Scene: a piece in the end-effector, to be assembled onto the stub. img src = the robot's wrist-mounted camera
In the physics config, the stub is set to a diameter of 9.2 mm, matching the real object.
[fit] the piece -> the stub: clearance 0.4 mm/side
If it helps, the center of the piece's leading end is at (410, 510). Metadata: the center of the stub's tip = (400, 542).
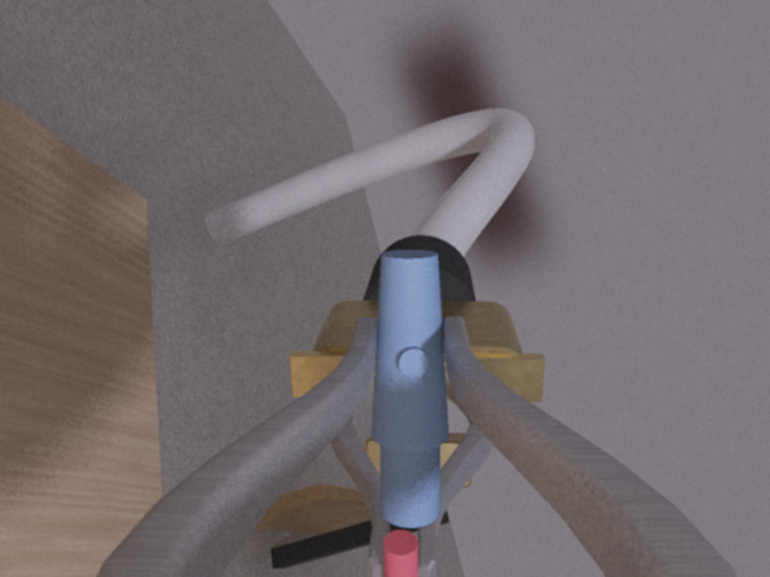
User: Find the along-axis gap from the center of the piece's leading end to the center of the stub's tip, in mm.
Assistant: 9
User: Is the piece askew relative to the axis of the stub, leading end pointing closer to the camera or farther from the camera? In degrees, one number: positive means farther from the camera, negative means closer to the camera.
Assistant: -8
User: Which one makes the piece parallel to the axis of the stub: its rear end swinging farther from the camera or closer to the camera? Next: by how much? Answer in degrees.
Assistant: 8° closer
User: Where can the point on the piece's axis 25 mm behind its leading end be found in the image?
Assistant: (409, 423)
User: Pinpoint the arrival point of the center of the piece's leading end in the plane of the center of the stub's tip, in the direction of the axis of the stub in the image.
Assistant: (410, 536)
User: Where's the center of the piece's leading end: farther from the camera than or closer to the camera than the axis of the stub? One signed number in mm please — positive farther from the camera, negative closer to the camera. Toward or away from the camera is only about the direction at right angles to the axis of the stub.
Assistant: +2
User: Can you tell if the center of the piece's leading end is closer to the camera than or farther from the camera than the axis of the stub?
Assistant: Farther
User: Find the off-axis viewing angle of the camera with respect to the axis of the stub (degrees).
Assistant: 47
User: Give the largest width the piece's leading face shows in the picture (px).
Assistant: 59
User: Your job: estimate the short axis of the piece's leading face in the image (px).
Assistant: 33
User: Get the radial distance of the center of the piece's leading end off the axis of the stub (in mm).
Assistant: 3
